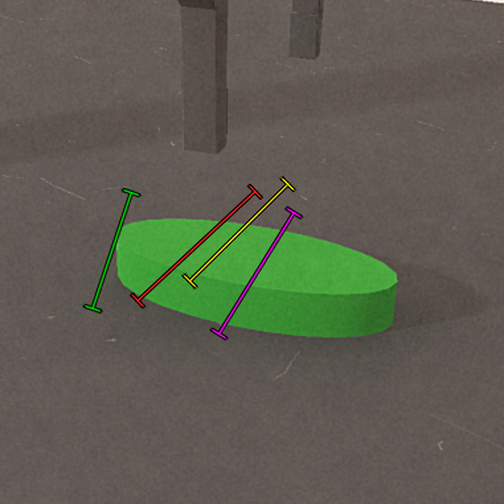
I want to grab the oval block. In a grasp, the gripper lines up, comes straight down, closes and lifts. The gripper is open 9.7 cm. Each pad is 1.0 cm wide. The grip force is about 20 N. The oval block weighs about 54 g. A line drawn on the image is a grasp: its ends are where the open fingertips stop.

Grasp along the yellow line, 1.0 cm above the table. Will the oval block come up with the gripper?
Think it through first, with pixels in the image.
Open fingertips: (189, 281) and (288, 184)
Way in: a finger hits the oval block at (176, 262).
Answer: No.
